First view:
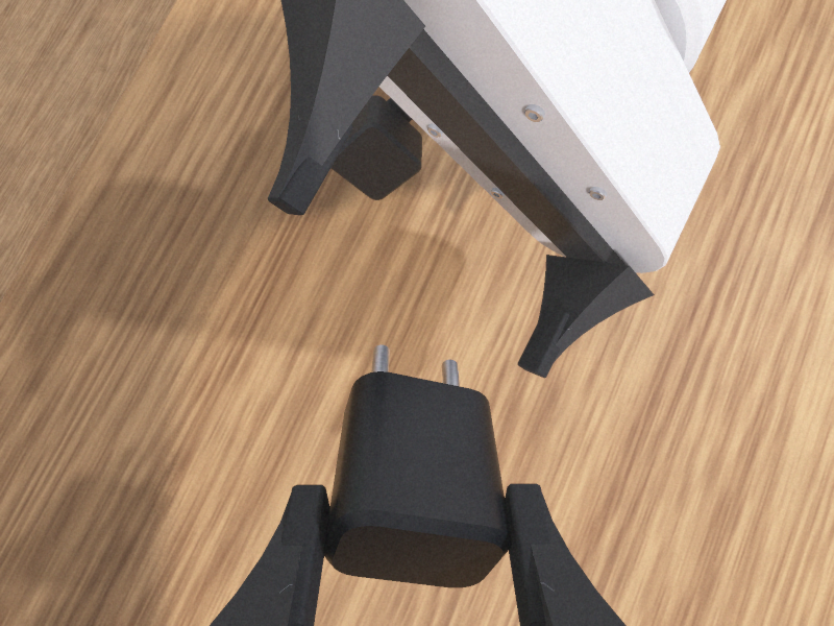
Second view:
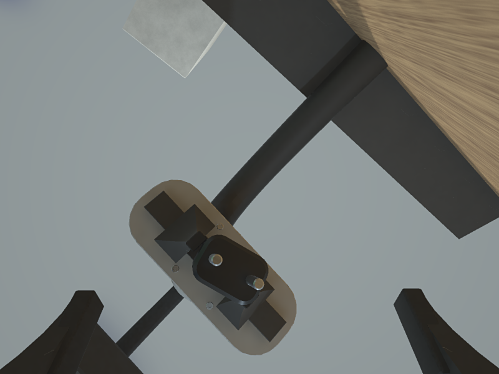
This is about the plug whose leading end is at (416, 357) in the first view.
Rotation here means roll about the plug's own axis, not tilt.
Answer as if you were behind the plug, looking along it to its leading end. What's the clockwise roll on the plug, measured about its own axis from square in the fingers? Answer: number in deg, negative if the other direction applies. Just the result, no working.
16

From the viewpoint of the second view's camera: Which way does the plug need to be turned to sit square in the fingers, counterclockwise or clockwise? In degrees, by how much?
clockwise, 16°

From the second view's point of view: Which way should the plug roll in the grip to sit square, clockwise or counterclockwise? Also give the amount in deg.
clockwise, 16°
